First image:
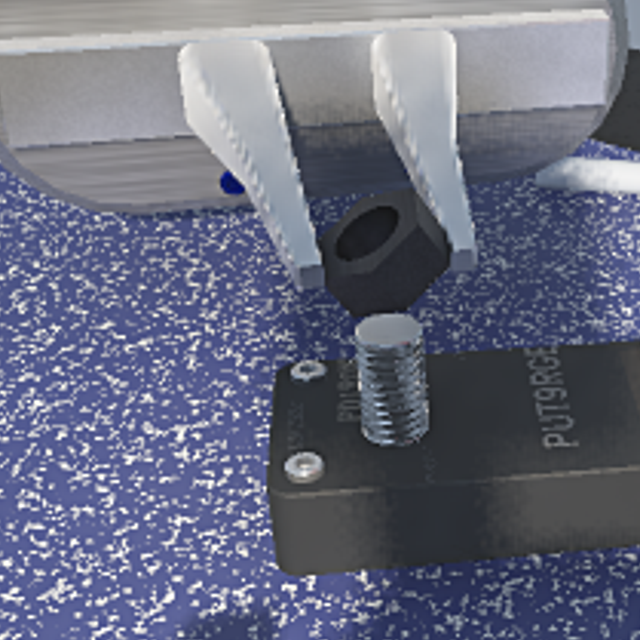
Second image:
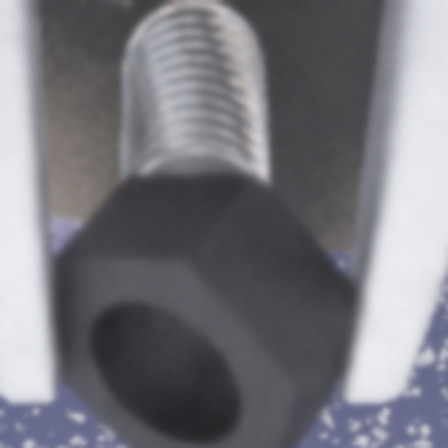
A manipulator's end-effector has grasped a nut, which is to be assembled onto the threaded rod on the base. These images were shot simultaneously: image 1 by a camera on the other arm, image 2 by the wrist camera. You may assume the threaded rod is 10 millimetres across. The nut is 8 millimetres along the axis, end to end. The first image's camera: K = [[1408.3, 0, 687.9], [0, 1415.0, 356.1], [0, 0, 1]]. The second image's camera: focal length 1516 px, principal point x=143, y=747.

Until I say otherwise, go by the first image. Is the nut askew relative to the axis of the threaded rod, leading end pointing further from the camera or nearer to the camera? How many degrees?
9 degrees further

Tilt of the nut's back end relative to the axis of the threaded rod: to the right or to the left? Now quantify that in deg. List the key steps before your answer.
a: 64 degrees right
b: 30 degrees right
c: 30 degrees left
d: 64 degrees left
Leading end at x=400, y=273
10 mm back along its center line: x=360, y=225
If it were straight, that would be at x=396, y=210
The difference has a component of 36.5 px to the left
At about 7.35 px/mm, that's 36.5 / 7.35 = 5.0 mm
Its back end leans asin(5.0 / 10) = 30° that way, so its leading end points to the right
Answer: c

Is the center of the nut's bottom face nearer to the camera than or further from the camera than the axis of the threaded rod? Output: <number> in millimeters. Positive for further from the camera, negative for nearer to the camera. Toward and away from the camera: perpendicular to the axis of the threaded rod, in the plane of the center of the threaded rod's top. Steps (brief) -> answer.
The first image: leading end at x=400, y=273, threaded rod at x=388, y=328
The second image: leading end at x=235, y=287, threaded rod at x=196, y=215
Let g be the gap along the axis, d the offset away from the first image's camera, and s the offset to the right in the first image
s ≈ 2.1 mm
In the first image it looks 7.7 mm out along the axis: 0.87 g + 0.5 d = 7.7
In the second image it looks 4.2 mm out along the axis: 0.58 g - 0.8 d + 0.15 s = 4.2
Solving: g = 8.2 mm, d = 1.1 mm
Answer: 1.1
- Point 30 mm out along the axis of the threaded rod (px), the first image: x=375, y=134
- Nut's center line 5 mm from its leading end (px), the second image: x=194, y=338
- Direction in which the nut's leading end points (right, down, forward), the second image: [0.52, -0.74, 0.43]
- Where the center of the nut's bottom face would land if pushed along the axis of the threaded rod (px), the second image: x=231, y=205
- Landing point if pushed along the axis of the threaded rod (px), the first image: x=403, y=323
